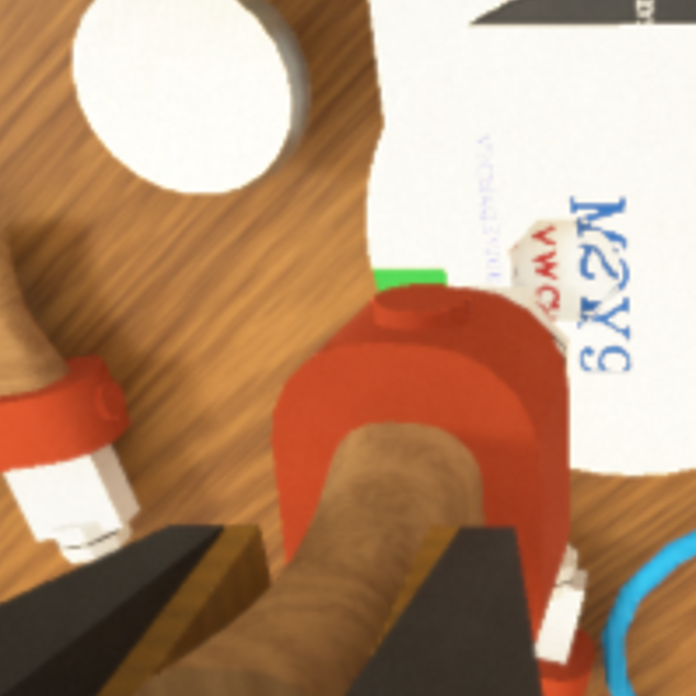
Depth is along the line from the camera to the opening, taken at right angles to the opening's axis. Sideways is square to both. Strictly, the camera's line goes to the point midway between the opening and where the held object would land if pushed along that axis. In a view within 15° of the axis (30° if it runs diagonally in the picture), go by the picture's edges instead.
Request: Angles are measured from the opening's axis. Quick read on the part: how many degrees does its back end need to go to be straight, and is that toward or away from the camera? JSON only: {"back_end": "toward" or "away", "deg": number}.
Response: {"back_end": "away", "deg": 2}
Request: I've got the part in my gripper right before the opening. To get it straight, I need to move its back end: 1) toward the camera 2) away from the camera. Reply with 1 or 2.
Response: 2
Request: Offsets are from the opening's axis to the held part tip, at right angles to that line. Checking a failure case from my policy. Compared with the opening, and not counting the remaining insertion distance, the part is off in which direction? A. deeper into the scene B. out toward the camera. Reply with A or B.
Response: A
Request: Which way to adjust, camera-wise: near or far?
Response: Near.
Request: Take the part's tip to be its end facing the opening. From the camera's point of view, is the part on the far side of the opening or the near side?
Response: The far side
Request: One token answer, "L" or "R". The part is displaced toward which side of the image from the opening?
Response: L
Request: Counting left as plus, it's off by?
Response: 2.0 mm
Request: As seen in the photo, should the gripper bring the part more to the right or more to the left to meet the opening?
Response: It should bring it more to the right.
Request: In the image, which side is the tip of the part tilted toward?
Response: Right
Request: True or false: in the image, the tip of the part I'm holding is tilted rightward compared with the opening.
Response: True
